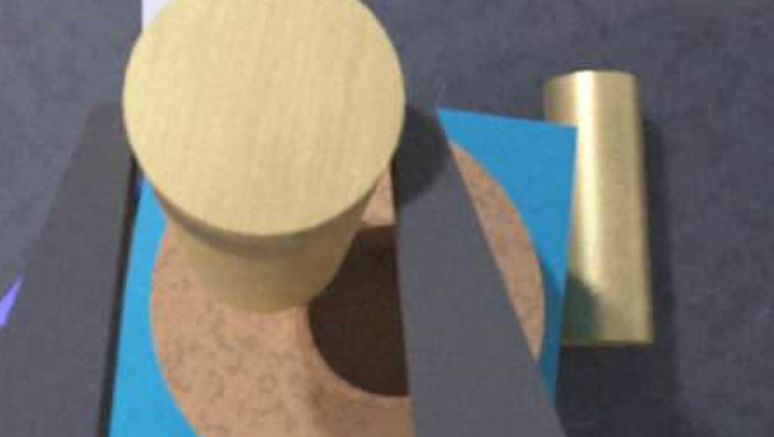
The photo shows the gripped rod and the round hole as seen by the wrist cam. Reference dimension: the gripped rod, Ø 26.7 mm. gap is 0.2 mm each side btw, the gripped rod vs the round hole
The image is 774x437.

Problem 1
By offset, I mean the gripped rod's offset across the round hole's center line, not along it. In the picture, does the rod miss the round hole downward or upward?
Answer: It misses upward in the picture.
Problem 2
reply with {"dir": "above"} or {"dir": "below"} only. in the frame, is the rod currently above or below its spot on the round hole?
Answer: {"dir": "above"}
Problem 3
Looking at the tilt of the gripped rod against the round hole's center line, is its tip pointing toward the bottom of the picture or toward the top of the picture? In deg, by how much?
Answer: down, 0.9°
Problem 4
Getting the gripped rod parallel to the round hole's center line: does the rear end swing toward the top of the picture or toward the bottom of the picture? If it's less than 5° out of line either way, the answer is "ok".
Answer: ok
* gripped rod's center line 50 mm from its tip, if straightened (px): x=259, y=160
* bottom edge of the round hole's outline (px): x=395, y=397
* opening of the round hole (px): x=393, y=309
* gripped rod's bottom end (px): x=263, y=228
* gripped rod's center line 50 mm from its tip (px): x=263, y=153
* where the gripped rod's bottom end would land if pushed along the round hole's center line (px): x=263, y=231
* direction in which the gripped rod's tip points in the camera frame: [0.00, 0.22, 0.97]
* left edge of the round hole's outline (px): x=306, y=309
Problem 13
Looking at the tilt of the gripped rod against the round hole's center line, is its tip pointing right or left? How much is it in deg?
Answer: left, 0.6°
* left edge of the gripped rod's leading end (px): x=178, y=228
